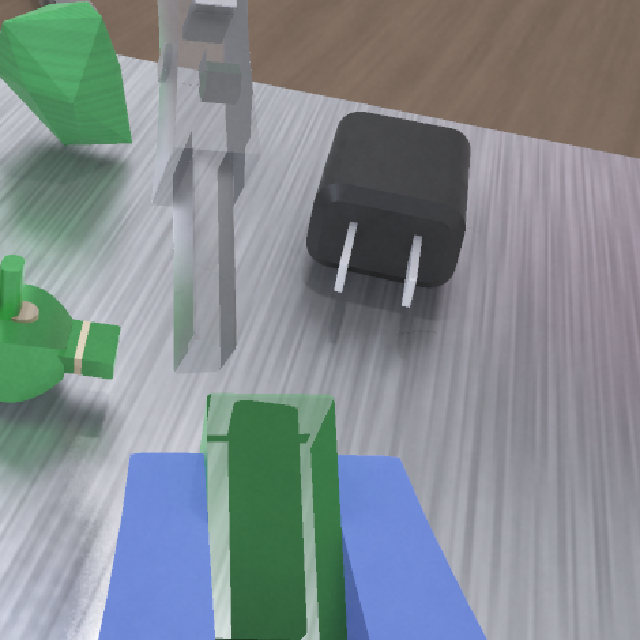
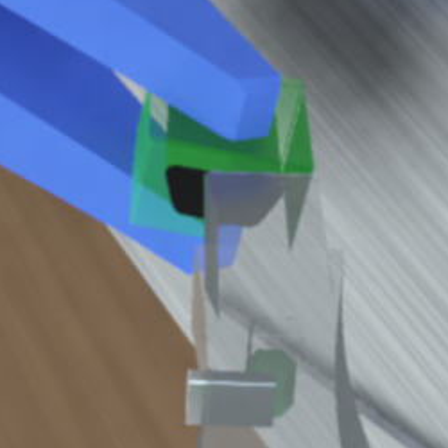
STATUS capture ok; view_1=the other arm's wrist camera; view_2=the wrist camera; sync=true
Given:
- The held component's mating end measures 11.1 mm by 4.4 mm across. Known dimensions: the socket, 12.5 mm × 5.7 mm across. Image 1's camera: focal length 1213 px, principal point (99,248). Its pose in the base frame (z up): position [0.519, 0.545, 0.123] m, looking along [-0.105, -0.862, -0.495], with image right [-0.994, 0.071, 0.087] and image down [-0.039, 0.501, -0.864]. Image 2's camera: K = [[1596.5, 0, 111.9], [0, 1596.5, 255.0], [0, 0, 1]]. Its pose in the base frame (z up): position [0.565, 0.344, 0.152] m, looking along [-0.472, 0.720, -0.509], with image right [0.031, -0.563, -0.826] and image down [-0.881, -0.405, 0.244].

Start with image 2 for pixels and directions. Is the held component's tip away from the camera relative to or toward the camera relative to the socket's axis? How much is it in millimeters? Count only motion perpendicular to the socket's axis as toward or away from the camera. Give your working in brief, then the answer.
Image 2: tip at (259,191), socket at (220,197)
Image 1: tip at (205,358), socket at (262,419)
Let g be the gap along the axis, d the offset away from image 2's camera, and s the offset to the right in image 2
s ≈ 4.0 mm
In image 2 it looks -0.5 mm out along the axis: 0.46 g + 0.89 d - 0.02 s = -0.5
In image 1 it looks 5.8 mm out along the axis: 0.97 g - 0.09 d - 0.25 s = 5.8
Solving: g = 6.6 mm, d = -3.9 mm
Answer: Toward, 3.9 mm
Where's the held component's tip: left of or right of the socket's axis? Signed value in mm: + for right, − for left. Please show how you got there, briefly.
Tip at (259,191), socket at (220,197)
Gap along the axis ≈ 6.6 mm
Pushed straight in, it lands at (257,161)
Its miss has a component of 38.8 px right
Scale that way ≈ 9.74 px/mm
Offset = 38.8 / 9.74 = 4.0 mm
Answer: 4.0
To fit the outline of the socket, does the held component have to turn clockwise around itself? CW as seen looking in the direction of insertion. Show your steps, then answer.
Across its tip, its midline runs from (207,189) to (312,193)
Matched to the socket, that would run from (208,181) to (310,201)
So it's rolled about 10° counterclockwise
Answer: Yes
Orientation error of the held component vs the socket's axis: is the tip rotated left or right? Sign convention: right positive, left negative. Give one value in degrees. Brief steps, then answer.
Tip at (259,191)
30 mm back along its center line: (271,359)
If it were straight, that would be at (271,359)
The difference has a component of 0.0 px left
At about 12.19 px/mm, that's 0.0 / 12.19 = 0.0 mm
Its back end leans asin(0.0 / 30) = 0° that way
Answer: 0
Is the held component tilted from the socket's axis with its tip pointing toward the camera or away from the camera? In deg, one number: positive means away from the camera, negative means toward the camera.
0
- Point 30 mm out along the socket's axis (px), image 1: (253,126)
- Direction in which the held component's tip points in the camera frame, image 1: [-0.02, 0.92, -0.39]
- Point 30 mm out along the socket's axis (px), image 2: (224,357)
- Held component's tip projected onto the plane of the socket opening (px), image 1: (206,427)
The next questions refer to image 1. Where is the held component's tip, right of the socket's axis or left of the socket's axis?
Left
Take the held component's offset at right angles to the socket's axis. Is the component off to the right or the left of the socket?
It's off to the left.
